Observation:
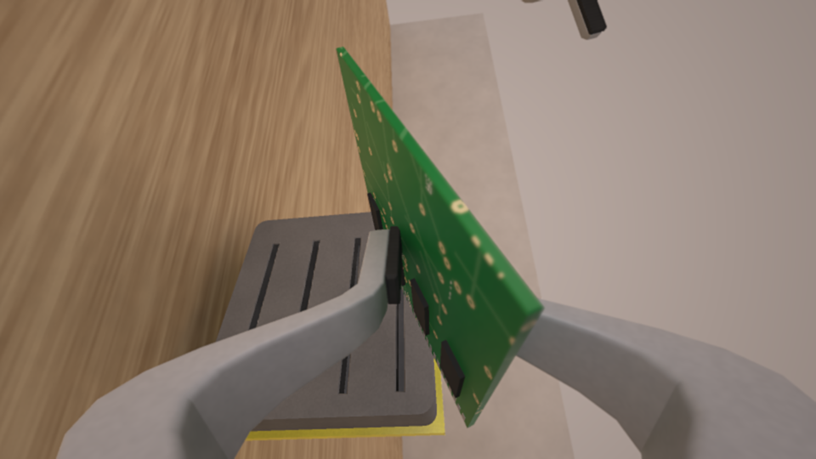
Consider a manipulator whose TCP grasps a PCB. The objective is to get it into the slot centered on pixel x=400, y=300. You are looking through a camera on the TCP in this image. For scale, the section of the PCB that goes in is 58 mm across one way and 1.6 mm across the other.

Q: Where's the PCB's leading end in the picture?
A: [415, 312]

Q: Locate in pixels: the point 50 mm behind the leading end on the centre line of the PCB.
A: [402, 169]

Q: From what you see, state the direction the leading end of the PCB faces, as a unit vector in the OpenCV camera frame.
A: [0.06, 0.63, 0.77]

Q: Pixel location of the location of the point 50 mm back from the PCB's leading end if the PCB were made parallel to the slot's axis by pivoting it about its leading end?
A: [386, 177]

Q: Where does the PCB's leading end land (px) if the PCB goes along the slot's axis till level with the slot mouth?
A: [422, 340]

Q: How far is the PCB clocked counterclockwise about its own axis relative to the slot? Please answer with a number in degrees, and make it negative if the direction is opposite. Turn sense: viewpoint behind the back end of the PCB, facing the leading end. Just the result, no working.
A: +22

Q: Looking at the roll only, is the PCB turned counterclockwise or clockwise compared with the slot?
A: Counterclockwise

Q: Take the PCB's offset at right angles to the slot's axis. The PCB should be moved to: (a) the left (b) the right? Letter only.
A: a

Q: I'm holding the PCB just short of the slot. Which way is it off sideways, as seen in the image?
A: Right.

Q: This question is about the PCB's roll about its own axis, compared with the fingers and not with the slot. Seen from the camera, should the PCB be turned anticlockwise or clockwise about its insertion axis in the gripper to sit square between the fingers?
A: Clockwise

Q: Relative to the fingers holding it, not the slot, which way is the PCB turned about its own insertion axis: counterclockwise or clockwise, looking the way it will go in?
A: Counterclockwise

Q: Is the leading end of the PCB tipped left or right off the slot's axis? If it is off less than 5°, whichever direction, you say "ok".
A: ok

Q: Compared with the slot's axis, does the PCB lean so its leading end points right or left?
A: Left

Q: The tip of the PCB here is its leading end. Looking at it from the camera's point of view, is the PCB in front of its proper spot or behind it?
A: front

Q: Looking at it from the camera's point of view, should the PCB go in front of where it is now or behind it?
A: behind

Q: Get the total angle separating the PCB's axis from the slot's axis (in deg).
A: 3°
